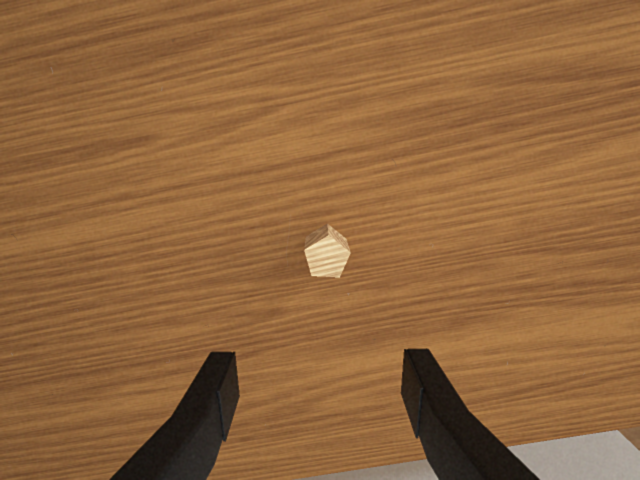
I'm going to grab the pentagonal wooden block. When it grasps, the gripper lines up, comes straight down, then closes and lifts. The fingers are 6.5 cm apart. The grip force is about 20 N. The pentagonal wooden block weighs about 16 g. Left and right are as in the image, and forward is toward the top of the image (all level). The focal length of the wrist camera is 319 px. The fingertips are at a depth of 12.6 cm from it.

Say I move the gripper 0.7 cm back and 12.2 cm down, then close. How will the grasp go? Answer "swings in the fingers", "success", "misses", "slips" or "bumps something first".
success

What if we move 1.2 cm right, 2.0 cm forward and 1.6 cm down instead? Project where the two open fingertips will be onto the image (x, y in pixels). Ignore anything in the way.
[271, 308] and [424, 305]
